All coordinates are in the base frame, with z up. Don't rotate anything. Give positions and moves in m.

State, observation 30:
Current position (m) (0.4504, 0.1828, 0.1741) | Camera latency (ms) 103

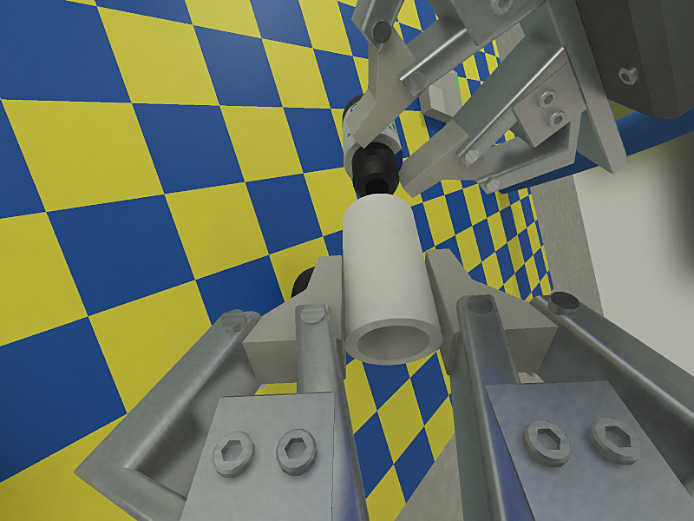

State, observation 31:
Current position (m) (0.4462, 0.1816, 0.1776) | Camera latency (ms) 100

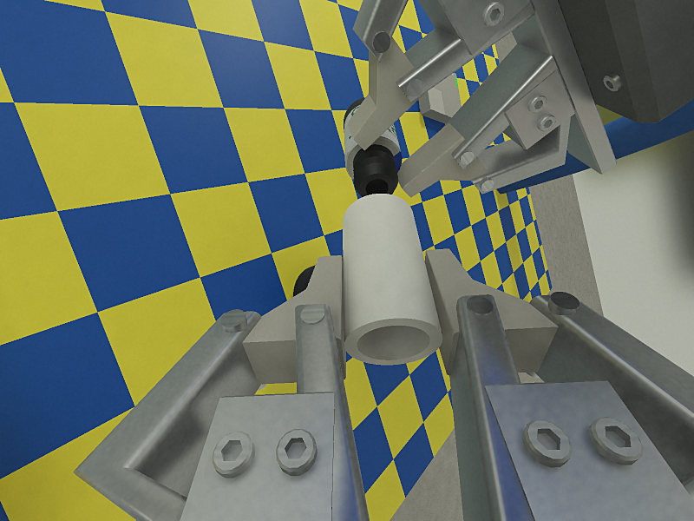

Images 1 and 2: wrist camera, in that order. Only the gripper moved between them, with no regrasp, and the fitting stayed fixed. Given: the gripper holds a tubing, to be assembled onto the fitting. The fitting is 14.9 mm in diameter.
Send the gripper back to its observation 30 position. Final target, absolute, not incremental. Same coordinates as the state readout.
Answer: (0.4504, 0.1828, 0.1741)
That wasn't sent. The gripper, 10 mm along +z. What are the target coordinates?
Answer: (0.4462, 0.1816, 0.1876)
